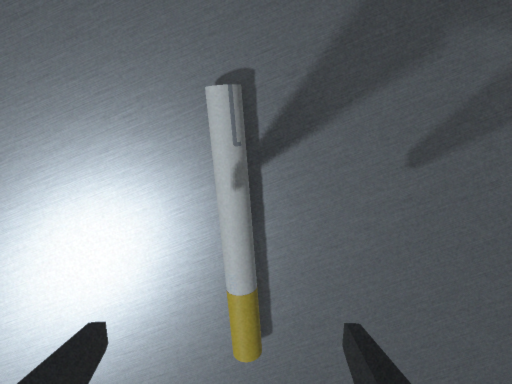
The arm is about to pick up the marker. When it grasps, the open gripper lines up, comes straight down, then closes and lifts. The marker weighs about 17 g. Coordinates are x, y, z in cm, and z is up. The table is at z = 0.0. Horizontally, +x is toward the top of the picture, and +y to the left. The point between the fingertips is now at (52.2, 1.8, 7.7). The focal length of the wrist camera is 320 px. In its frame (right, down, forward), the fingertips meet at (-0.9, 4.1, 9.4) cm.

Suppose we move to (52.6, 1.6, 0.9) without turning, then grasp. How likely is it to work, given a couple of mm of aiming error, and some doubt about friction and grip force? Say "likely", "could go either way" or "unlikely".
could go either way

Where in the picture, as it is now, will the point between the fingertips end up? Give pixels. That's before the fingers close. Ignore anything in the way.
(241, 231)
